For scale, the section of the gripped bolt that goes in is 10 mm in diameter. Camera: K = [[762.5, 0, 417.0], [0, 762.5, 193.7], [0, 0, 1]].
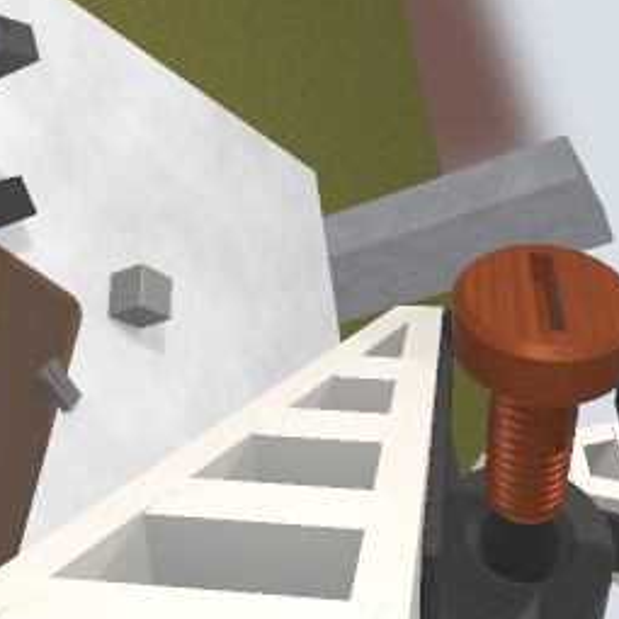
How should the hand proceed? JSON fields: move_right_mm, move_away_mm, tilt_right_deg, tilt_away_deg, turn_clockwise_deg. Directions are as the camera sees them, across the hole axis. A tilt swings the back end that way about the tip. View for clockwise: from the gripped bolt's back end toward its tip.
{"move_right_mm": 0.1, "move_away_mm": 0.0, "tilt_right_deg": 0, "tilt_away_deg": 0, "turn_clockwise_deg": 0}
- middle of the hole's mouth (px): x=520, y=535
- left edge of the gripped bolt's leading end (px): x=484, y=484
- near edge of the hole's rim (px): x=516, y=575
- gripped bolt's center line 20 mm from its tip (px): x=537, y=366
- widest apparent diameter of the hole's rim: 91 px
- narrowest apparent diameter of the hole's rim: 76 px
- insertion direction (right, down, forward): [0.00, 0.87, 0.49]
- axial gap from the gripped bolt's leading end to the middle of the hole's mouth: 8.2 mm
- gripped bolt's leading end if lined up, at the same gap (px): x=525, y=491
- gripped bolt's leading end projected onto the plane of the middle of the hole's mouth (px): x=519, y=535
